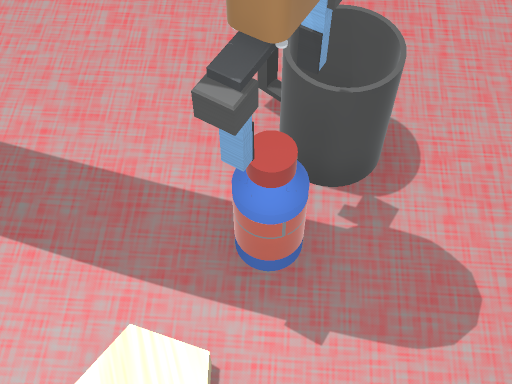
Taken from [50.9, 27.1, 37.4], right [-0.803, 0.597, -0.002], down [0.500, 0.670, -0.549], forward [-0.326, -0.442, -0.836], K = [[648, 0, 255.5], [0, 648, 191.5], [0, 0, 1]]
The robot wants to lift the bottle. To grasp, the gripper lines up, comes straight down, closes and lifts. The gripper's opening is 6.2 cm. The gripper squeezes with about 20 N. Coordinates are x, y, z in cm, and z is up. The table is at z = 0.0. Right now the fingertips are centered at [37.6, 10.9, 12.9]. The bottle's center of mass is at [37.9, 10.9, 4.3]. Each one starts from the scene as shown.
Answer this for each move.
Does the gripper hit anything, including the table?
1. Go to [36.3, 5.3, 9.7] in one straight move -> No
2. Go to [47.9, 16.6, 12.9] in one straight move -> No
